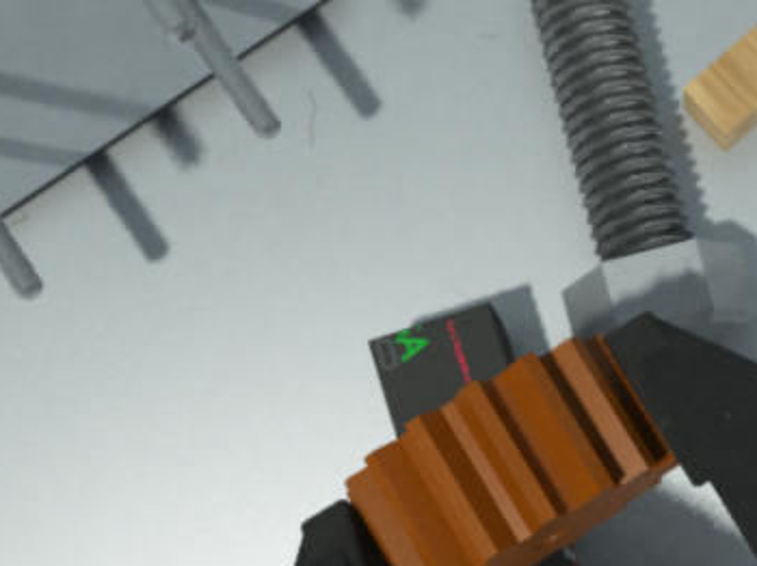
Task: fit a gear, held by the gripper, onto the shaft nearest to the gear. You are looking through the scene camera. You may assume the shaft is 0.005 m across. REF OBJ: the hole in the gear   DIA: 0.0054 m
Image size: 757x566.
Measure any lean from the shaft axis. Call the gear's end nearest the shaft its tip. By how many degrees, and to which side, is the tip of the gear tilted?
3.9° to the right
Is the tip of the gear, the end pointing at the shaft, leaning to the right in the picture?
Yes
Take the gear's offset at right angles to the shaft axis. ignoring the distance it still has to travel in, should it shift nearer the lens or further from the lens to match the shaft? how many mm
nearer the lens, 12.0 mm
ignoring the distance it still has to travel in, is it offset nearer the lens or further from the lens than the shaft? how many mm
further from the lens, 12.0 mm
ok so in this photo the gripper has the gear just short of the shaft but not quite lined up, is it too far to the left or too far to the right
too far to the right
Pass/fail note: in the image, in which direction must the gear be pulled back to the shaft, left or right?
Left
